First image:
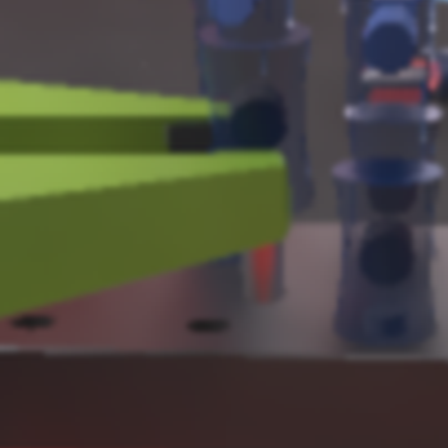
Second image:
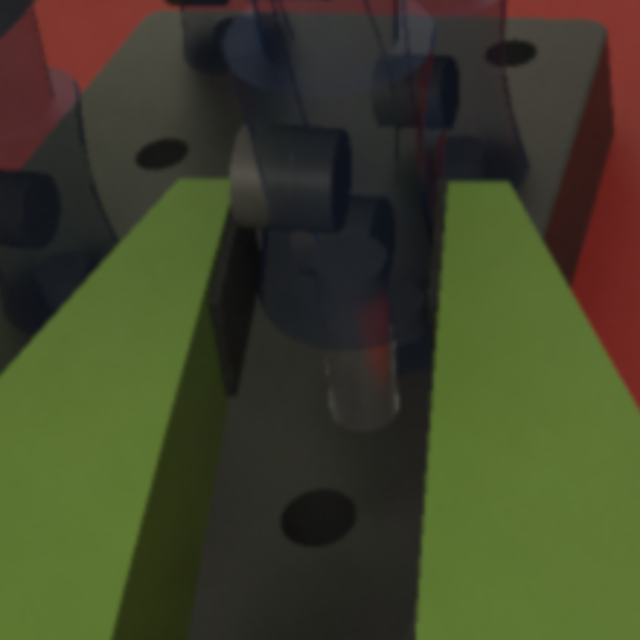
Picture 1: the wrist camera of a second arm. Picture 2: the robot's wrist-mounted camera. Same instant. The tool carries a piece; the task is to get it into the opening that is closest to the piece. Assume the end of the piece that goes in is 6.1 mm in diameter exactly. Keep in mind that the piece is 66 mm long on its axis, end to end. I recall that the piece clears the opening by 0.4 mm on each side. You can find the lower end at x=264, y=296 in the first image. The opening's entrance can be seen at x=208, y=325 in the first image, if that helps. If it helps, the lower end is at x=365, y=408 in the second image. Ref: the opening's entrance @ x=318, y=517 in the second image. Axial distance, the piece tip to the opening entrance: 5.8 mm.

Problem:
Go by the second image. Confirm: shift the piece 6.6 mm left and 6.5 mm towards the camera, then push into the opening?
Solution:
No. Swing the piece's tail end 4.5° left and 3.6° away from the camera, pivoting on its lower end. Then make that move, and guide it straight in.
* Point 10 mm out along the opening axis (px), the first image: x=207, y=262
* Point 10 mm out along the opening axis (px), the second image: x=296, y=441
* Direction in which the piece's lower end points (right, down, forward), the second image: [0.00, 0.84, 0.54]
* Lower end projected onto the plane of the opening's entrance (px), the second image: x=375, y=451
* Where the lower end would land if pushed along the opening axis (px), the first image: x=264, y=332
